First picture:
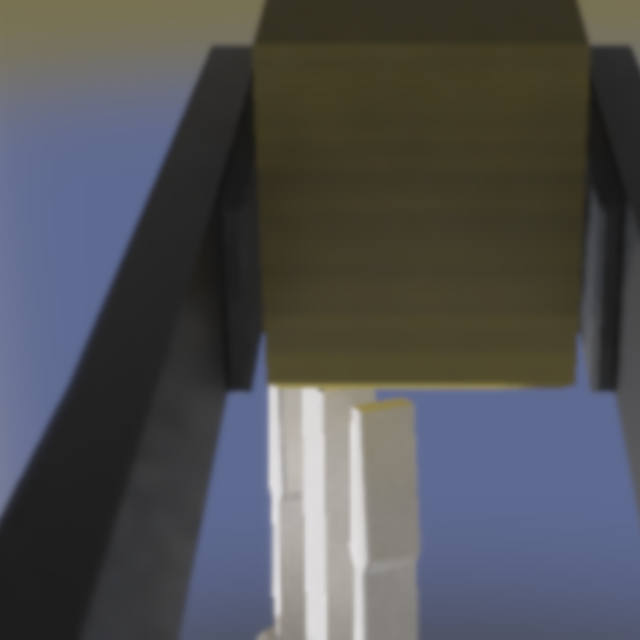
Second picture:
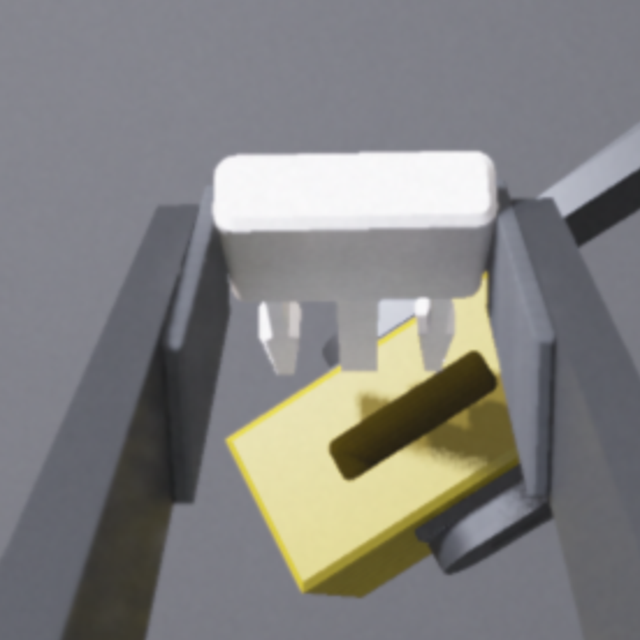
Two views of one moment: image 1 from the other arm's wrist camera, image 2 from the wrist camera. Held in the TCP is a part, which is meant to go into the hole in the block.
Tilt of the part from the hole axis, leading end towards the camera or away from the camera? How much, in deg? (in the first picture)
away, 18 degrees
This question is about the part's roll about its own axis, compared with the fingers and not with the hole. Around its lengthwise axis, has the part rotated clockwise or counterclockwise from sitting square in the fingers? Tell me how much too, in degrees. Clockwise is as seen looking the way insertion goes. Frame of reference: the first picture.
0 degrees
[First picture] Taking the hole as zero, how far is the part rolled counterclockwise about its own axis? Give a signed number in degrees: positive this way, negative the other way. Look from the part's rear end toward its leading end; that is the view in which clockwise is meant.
-27
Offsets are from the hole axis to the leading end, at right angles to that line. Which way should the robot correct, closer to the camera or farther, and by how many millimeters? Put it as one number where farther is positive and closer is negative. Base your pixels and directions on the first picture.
-0.6 mm
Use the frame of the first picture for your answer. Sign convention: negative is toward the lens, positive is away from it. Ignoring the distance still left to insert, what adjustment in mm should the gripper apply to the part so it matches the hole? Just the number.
-0.6
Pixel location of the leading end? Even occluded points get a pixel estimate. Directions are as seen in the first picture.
(338, 377)
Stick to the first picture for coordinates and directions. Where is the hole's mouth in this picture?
(420, 267)
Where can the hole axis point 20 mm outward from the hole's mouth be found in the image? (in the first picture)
(420, 445)
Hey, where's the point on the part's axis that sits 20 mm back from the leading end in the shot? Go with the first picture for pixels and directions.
(341, 581)
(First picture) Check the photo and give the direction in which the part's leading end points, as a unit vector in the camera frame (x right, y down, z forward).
[-0.01, -1.00, -0.04]
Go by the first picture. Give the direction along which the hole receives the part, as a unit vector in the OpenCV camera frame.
[0.00, -0.94, -0.34]
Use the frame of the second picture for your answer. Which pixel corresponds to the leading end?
(358, 354)
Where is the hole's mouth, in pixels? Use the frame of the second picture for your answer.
(412, 415)
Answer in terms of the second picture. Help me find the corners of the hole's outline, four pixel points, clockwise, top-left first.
(324, 444), (477, 345), (502, 386), (346, 485)
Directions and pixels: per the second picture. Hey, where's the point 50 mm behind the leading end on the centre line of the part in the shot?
(355, 192)
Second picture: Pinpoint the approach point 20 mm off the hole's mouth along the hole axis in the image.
(373, 392)
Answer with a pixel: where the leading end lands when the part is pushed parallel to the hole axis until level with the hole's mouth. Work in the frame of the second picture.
(383, 370)
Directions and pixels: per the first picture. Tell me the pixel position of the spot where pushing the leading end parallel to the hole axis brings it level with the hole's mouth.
(335, 265)
